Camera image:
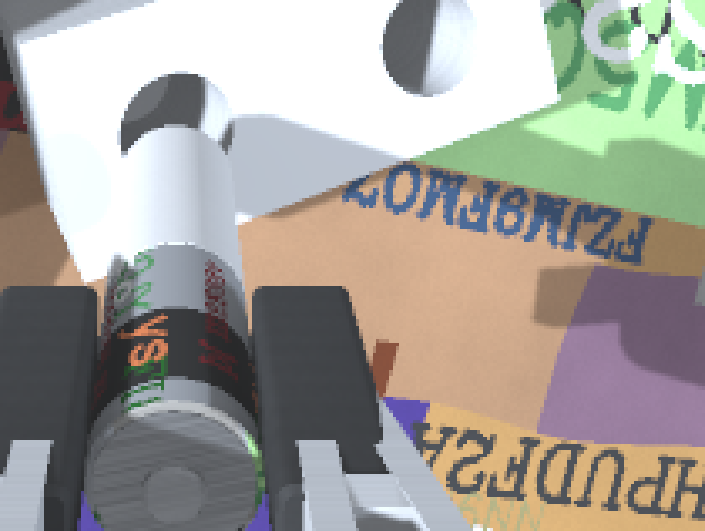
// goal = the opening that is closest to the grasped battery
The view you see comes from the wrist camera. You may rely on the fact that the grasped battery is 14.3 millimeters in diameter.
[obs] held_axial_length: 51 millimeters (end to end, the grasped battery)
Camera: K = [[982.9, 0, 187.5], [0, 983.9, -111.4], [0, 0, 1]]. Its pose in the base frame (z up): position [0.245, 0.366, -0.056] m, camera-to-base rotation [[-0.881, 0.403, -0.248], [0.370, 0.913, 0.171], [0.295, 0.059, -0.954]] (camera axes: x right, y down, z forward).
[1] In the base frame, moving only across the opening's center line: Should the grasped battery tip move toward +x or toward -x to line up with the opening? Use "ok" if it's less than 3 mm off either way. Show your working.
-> Move to the right ≈ 3.4 mm, along [-0.92, 0.39, 0.00]
Move toward the bottom of the picture ≈ -2.4 mm, along [0.39, 0.92, 0.00]
x: 3.4 × -0.92 + -2.4 × 0.39 = -4.1 mm
Final answer: -x
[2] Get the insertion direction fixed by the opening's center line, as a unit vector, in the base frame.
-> [0.00, 0.00, -1.00]
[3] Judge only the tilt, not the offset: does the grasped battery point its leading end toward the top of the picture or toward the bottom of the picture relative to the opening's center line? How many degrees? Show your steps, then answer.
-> Leading end at (175,176)
50 mm back along its center line: (174,485)
If it were straight, that would be at (354,390)
The difference has a component of 80.3 px toward the bottom of the picture
At about 12.31 px/mm, that's 80.3 / 12.31 = 6.5 mm
Its back end leans asin(6.5 / 50) = 7° that way, so its leading end points toward the top of the picture
Final answer: 7° up
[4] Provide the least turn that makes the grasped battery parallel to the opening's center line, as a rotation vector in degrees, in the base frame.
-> [1, -18, 0]
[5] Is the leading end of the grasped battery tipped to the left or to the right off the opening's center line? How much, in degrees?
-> 16° right
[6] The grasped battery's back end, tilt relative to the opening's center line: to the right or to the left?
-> Left
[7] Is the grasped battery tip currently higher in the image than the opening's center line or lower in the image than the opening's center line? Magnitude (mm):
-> 2.4 mm lower
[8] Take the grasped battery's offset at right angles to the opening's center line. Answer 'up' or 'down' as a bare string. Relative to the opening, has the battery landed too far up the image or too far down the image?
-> down
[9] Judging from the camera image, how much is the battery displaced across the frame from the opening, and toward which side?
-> 3.4 mm toward the left
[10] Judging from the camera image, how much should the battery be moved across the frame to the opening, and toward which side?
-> 3.4 mm toward the right
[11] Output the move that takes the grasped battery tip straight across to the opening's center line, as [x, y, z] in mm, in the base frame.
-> [-4.1, -0.9, 0.0]
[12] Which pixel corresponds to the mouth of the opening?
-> (177,131)
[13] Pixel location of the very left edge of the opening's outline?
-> (119,136)
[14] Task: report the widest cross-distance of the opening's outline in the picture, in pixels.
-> 121
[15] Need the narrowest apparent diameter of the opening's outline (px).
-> 110
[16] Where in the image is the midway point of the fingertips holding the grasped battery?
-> (175,323)
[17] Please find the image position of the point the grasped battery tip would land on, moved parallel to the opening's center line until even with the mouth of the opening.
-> (153,150)
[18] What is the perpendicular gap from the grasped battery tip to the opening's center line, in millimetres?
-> 4.2
